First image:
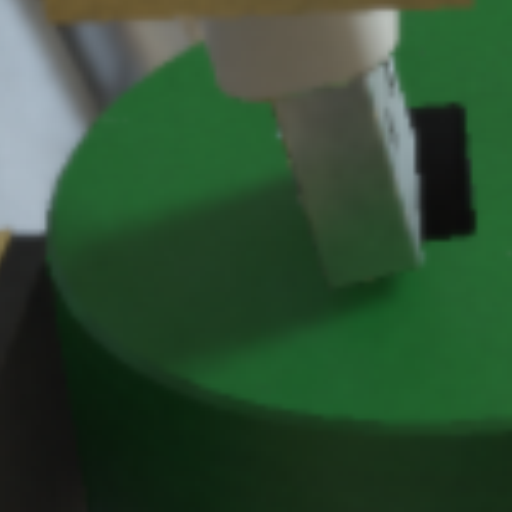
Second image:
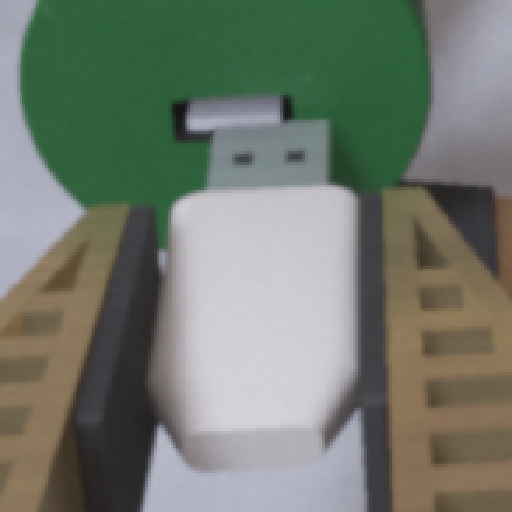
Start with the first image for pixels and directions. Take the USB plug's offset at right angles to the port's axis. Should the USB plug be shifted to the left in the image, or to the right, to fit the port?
It should be shifted to the right.
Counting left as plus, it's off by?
2.4 mm
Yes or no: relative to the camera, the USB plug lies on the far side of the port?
No
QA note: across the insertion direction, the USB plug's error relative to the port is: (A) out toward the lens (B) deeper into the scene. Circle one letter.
A
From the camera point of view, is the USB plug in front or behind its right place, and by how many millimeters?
In front, 4.0 mm
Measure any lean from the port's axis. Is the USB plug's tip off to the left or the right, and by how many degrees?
The right, 9.1°
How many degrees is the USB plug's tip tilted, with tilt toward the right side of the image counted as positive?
9.1°
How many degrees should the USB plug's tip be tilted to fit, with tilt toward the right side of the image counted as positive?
-9.1°
